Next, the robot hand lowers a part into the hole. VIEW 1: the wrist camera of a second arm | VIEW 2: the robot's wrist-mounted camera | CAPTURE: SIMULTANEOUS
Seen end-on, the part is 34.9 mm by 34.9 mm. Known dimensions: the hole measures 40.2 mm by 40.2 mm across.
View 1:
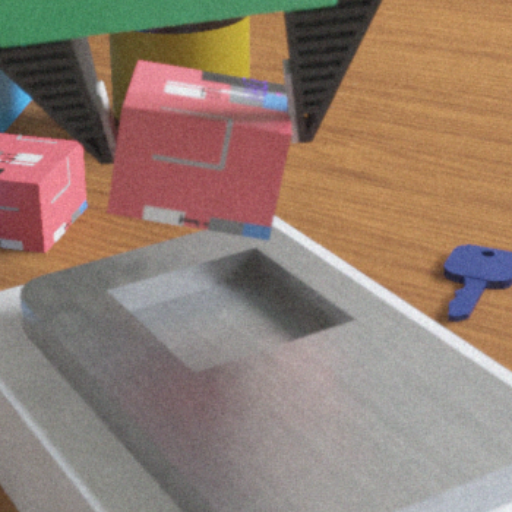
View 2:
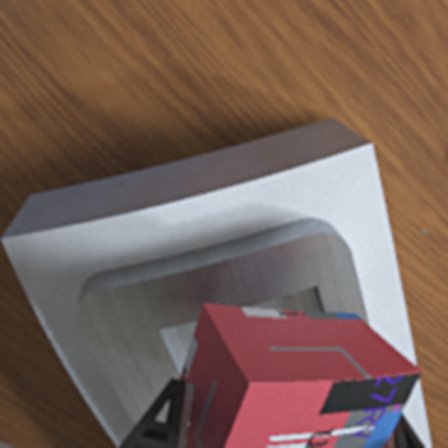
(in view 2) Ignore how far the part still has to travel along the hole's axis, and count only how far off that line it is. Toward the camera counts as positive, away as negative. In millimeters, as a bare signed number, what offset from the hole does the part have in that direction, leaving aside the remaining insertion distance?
15.6

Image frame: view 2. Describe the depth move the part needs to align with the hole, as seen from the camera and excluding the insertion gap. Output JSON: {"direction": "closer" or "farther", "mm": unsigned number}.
{"direction": "farther", "mm": 15.6}

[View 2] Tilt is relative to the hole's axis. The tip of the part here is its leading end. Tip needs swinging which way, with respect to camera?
Away from the camera.

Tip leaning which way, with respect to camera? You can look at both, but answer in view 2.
Toward the camera.

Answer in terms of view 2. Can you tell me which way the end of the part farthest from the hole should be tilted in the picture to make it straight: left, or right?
Left

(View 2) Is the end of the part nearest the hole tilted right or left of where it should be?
left

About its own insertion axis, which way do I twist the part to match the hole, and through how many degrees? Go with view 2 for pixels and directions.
Counterclockwise, through 33.1 degrees.

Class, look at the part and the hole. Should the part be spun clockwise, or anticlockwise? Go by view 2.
anticlockwise
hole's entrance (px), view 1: x=227, y=304
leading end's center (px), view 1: x=191, y=196
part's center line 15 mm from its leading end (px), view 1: x=203, y=134
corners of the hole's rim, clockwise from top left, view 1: x=106, y=290, x=255, y=247, x=356, y=319, x=194, y=372
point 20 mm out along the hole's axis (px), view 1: x=227, y=224
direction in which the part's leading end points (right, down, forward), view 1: [-0.14, 0.89, 0.44]
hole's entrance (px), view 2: x=260, y=366
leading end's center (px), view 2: x=260, y=375
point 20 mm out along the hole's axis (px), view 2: x=277, y=417
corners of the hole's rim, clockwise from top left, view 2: x=158, y=330, x=317, y=285, x=348, y=389, x=210, y=430
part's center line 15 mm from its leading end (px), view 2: x=290, y=419
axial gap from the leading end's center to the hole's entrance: 20.2 mm
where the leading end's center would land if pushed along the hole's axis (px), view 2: x=244, y=323
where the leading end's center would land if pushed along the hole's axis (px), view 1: x=193, y=276
